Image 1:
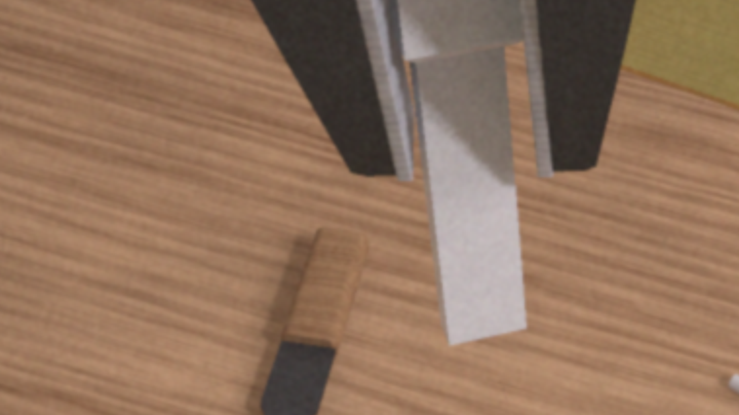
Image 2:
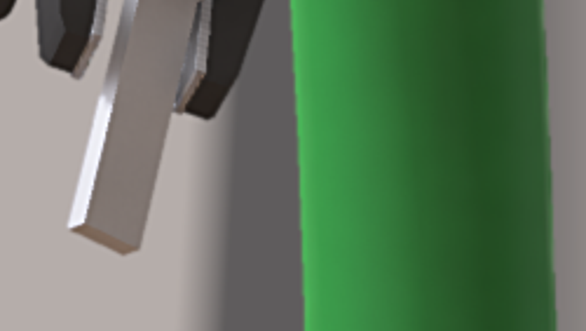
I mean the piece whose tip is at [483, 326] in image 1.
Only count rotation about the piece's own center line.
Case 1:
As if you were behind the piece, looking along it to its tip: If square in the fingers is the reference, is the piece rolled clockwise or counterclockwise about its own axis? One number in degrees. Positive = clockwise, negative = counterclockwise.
-18
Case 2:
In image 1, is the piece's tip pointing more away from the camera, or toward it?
away
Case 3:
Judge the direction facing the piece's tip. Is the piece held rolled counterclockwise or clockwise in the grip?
clockwise
